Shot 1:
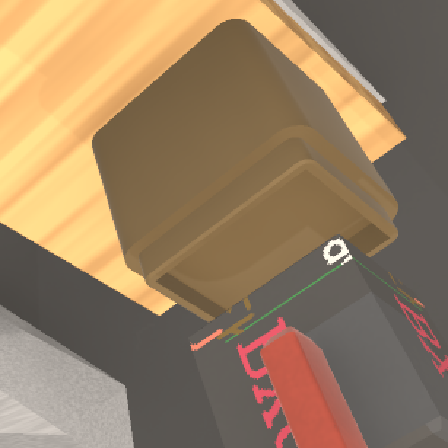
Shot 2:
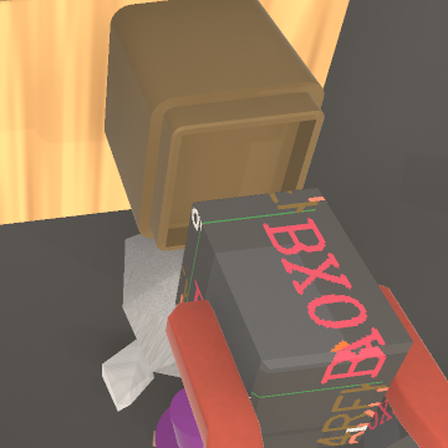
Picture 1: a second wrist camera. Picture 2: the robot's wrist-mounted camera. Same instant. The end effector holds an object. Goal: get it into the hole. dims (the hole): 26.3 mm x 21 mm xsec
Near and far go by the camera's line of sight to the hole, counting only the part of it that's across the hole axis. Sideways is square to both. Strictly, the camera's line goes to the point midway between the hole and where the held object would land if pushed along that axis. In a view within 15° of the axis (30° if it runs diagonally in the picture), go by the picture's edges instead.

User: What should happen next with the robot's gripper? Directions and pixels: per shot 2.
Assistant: Shift the object 3.3 mm right and 3.9 mm away from the camera. Then push it straight in.
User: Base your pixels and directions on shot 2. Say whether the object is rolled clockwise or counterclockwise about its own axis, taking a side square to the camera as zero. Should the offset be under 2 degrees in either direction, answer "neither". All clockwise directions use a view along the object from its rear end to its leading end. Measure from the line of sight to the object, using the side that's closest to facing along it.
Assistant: clockwise
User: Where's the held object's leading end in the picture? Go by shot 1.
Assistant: [299, 311]
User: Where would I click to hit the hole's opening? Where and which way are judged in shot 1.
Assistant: [272, 259]
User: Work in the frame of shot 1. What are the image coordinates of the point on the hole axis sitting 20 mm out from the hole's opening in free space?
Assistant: [324, 373]
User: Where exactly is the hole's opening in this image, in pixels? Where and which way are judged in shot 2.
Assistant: [235, 187]
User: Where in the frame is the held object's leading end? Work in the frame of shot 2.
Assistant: [239, 245]
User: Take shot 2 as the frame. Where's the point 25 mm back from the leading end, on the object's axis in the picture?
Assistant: [312, 398]
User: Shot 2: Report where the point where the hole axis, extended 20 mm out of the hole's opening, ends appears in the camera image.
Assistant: [285, 284]
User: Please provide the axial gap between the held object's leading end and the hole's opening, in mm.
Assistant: 13.6 mm
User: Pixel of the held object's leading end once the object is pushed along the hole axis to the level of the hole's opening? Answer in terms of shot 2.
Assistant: [209, 181]
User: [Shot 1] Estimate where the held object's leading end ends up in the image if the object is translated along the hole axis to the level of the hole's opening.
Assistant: [264, 237]
